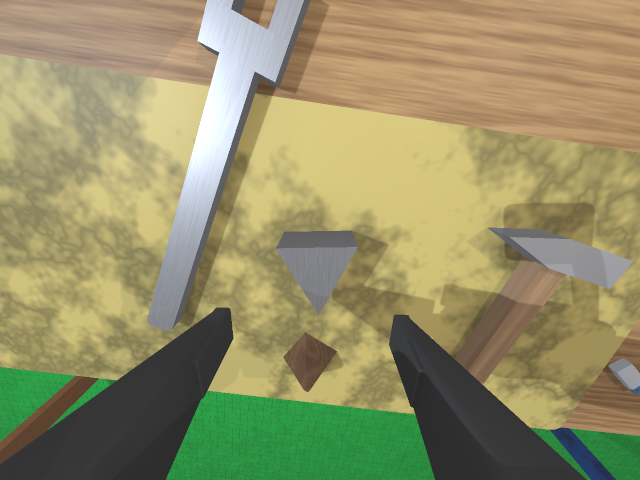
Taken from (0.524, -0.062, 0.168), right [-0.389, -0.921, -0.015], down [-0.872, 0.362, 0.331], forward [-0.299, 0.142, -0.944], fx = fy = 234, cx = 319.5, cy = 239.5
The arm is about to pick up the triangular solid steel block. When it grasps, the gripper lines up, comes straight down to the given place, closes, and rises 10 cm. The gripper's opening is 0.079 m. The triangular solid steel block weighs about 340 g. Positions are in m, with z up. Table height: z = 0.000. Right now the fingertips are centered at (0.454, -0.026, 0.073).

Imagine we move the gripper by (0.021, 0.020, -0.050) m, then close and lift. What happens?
A finger hits the triangular solid steel block on the way in.

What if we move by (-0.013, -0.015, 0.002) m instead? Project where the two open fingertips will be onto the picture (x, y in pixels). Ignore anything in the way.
(270, 336) and (428, 343)
